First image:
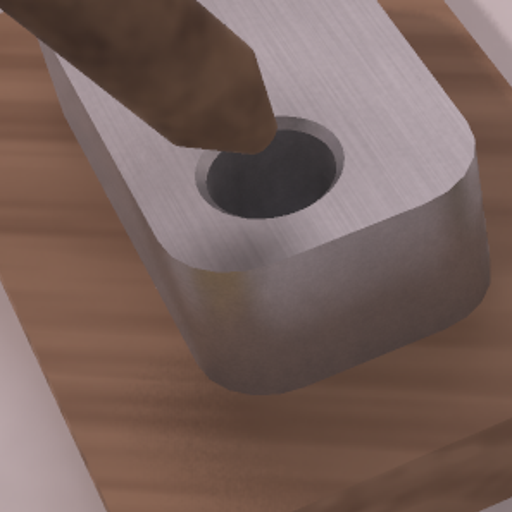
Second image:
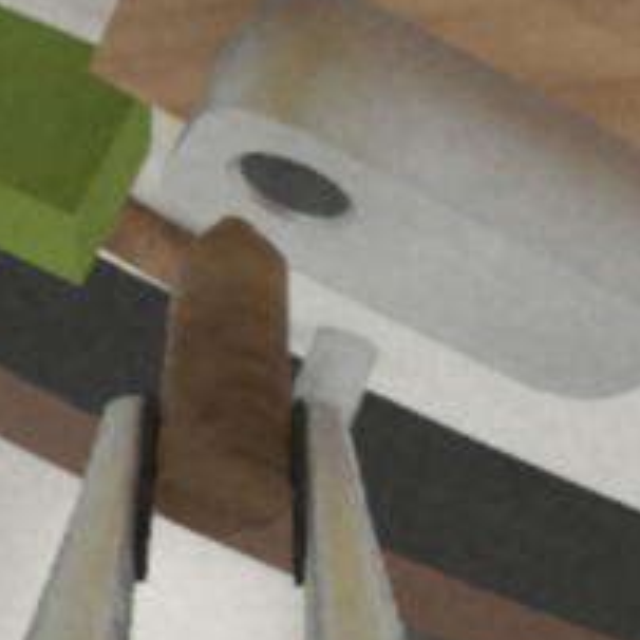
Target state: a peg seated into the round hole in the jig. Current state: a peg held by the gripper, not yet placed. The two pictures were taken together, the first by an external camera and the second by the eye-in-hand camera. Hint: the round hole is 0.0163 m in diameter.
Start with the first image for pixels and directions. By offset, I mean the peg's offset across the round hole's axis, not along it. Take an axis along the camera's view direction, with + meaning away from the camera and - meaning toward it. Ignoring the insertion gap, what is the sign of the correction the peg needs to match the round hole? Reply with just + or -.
+
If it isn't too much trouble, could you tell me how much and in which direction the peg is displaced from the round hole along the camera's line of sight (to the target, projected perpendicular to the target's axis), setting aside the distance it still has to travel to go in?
5 mm toward the camera
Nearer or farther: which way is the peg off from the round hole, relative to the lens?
Nearer
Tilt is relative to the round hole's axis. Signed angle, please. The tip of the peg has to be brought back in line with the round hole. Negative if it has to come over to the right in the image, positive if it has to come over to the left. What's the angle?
32°
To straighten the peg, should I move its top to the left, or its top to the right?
Top to the right
